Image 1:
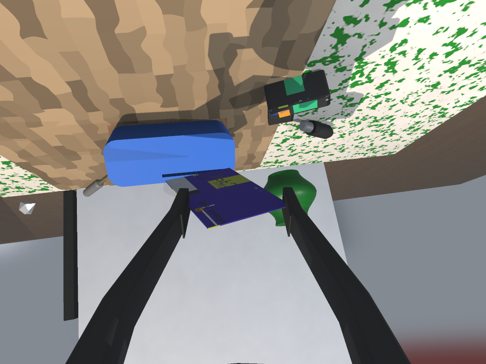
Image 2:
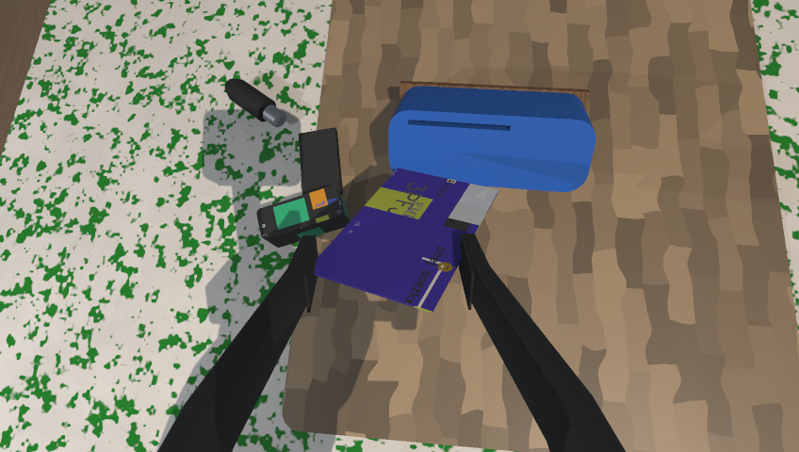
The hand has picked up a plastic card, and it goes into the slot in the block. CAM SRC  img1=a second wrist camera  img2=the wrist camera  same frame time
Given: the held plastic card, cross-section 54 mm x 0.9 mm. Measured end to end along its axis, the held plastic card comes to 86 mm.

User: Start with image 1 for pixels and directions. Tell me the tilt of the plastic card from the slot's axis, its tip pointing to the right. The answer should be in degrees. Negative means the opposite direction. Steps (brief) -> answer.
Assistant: Tip at [198, 174]
50 mm back along its center line: [225, 195]
If it were straight, that would be at [206, 204]
The difference has a component of 20.7 px to the right
At about 1.52 px/mm, that's 20.7 / 1.52 = 13.6 mm
Its rear end leans asin(13.6 / 50) = 16° that way, so its tip points to the left
Answer: -16
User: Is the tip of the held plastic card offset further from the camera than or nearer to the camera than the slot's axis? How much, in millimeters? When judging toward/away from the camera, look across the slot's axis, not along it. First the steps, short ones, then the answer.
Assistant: Image 1: tip at [198, 174], slot at [193, 173]
Image 2: tip at [446, 178], slot at [458, 125]
Let g be the gap along the axis, d the offset away from image 1's camera, and s the offset to the right in image 1
s ≈ 4.2 mm
In image 1 it looks 1.8 mm out along the axis: 0.4 g + 0.91 d - 0.02 s = 1.8
In image 2 it looks 27.0 mm out along the axis: 0.36 g - 0.9 d + 0.23 s = 27.0
Solving: g = 36.9 mm, d = -14.2 mm
Answer: Nearer, 14.2 mm
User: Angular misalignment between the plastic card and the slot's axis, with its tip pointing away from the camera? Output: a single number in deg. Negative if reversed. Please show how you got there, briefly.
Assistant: Tip at [198, 174]
50 mm back along its center line: [225, 195]
If it were straight, that would be at [206, 204]
The difference has a component of 3.3 px nearer to the camera
At about 1.32 px/mm, that's 3.3 / 1.32 = 2.5 mm
Its rear end leans asin(2.5 / 50) = 3° that way, so its tip points further from the camera
Answer: 3
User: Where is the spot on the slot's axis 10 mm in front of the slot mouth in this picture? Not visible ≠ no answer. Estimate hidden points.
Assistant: [194, 177]
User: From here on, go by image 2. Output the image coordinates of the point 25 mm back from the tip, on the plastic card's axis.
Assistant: [427, 205]
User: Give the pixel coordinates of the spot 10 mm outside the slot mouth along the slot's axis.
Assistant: [456, 132]
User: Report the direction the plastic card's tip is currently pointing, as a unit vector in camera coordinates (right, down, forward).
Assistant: [0.42, -0.56, 0.71]
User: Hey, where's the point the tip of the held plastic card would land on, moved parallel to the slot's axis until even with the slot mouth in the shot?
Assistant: [452, 149]
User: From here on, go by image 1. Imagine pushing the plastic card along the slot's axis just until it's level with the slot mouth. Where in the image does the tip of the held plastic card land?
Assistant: [194, 158]
